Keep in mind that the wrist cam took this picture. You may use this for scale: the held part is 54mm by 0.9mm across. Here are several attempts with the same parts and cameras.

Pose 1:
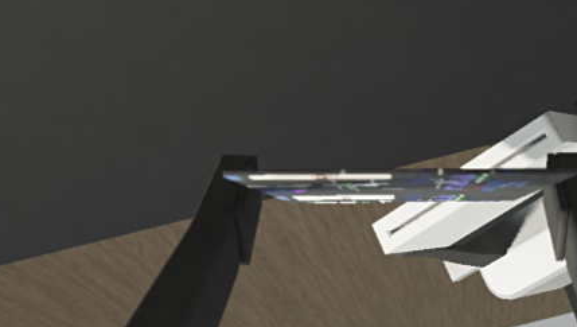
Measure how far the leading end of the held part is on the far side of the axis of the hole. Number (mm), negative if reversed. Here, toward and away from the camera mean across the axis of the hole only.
2.6
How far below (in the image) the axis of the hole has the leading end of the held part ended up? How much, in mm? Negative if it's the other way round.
3.5
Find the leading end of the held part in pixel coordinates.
(402, 200)
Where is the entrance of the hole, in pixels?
(463, 185)
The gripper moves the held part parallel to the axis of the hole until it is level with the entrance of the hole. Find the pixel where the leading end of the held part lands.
(455, 198)

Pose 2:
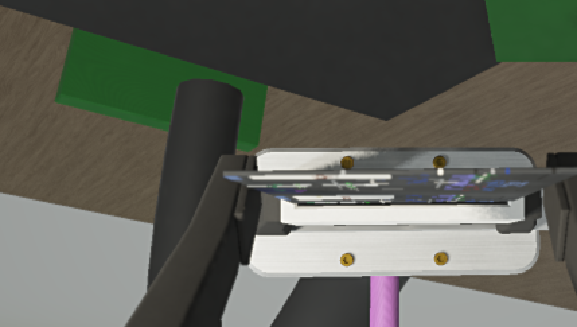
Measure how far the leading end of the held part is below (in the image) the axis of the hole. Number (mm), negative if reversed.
0.0
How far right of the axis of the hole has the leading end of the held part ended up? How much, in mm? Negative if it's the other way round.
0.0
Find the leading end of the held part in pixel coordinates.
(402, 200)
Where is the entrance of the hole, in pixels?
(402, 202)
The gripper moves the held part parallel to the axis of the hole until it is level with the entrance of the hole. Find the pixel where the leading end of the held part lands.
(402, 202)

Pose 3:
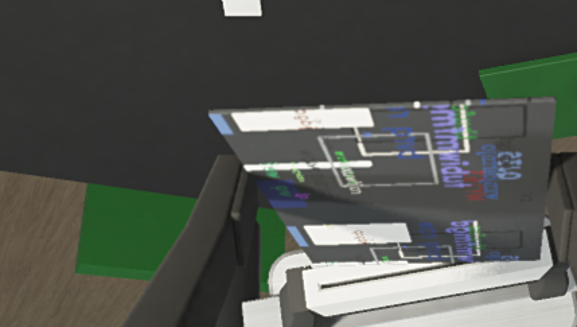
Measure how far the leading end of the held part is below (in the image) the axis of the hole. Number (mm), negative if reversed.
-0.1
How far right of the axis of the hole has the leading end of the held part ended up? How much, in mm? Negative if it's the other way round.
0.0
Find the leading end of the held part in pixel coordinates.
(426, 261)
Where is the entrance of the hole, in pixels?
(427, 268)
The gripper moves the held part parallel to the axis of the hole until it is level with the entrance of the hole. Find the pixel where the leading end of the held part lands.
(427, 267)

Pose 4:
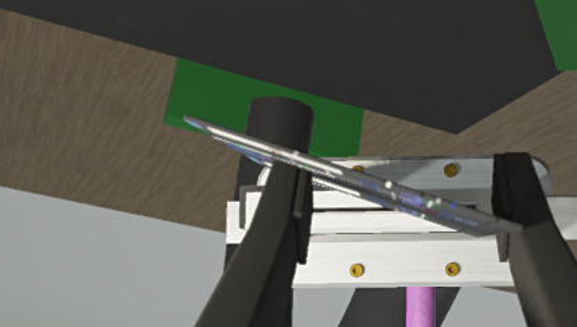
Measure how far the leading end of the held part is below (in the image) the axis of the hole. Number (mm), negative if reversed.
-1.6
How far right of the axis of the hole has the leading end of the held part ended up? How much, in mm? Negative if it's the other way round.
2.1
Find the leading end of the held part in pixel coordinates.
(372, 200)
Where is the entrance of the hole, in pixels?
(367, 208)
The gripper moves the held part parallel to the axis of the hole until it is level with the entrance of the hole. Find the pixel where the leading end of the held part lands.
(375, 202)

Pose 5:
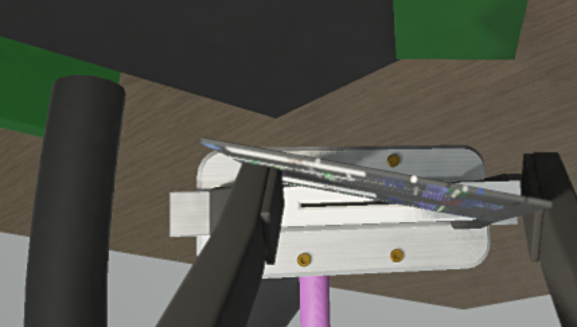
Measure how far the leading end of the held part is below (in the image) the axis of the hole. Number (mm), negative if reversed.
0.4
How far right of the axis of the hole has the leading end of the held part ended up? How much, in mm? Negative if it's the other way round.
-7.1
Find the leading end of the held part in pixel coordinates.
(386, 200)
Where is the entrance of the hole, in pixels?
(406, 201)
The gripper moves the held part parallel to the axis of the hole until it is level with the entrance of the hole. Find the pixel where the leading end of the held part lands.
(379, 203)

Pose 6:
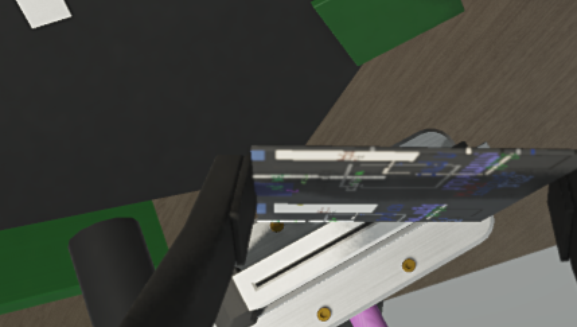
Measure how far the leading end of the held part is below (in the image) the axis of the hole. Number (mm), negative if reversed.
-2.1
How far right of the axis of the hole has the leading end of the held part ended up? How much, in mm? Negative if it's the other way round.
3.9
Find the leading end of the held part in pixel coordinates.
(371, 220)
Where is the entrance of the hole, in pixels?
(354, 230)
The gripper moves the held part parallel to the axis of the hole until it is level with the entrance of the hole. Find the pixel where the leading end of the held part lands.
(370, 221)

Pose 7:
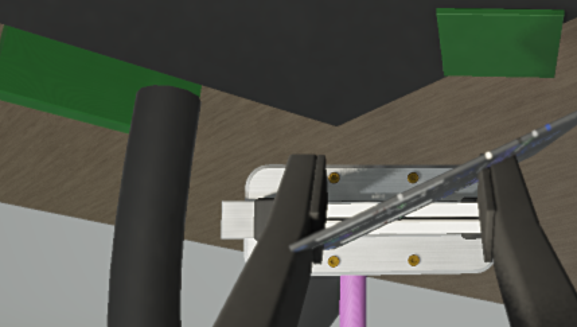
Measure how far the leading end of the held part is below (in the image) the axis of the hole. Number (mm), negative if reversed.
-2.7
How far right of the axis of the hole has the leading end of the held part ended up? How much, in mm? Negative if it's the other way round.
2.5
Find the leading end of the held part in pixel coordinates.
(434, 200)
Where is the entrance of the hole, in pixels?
(401, 218)
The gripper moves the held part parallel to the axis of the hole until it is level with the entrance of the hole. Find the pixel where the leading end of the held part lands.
(409, 209)

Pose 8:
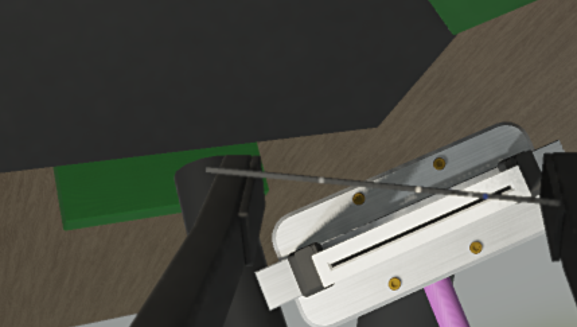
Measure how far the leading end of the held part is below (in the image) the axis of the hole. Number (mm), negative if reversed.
-9.3
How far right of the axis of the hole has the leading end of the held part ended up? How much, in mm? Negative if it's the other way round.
0.1
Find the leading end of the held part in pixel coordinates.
(419, 188)
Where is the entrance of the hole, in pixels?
(421, 225)
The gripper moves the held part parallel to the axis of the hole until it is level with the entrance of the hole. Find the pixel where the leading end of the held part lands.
(422, 192)
